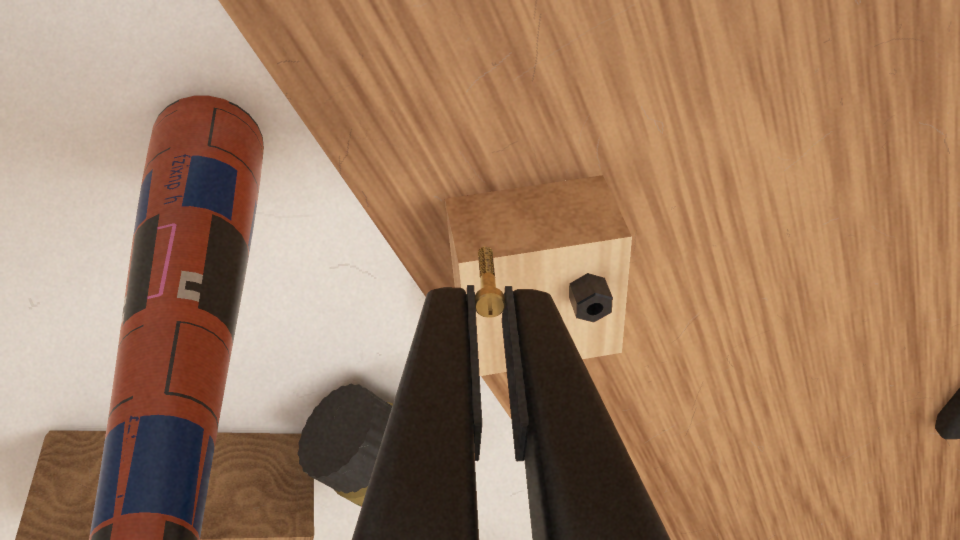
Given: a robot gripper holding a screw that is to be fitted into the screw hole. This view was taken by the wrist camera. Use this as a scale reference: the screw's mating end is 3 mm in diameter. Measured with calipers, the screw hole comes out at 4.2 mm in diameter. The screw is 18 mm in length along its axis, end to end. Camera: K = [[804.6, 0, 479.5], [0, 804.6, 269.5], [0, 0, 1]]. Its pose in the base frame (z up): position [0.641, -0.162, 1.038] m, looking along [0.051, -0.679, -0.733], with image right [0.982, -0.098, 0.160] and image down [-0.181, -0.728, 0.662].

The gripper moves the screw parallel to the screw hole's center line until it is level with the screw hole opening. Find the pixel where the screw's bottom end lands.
(476, 217)
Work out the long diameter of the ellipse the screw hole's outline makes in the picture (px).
17 px
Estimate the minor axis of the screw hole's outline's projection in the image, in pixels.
12 px
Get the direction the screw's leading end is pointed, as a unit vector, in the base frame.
[0.10, -0.12, -0.99]
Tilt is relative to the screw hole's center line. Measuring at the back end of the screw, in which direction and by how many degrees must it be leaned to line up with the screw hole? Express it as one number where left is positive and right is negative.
-4.6°
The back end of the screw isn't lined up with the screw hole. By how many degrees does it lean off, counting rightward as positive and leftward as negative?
-4.6°
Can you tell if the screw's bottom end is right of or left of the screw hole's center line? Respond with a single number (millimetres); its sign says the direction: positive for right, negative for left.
-19
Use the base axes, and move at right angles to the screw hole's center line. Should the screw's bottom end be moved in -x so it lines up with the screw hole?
no
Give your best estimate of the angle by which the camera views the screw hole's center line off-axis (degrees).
47.9°
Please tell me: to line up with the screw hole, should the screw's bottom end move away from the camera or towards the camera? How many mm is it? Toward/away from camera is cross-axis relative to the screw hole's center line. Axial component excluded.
away, 39 mm
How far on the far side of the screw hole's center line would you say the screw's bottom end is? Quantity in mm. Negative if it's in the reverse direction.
-39
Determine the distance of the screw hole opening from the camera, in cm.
19.6 cm
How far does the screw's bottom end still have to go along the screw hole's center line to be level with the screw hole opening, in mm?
11 mm
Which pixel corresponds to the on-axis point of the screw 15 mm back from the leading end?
(489, 297)
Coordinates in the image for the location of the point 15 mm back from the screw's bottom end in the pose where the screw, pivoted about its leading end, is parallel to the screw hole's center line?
(498, 304)
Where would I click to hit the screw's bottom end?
(485, 252)
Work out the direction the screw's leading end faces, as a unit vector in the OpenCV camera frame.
[-0.04, -0.58, 0.81]
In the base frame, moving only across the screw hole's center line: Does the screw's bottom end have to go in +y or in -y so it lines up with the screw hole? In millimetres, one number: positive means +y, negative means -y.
-34
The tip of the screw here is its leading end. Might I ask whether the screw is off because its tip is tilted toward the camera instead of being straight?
No
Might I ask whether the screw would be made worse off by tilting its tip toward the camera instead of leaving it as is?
No
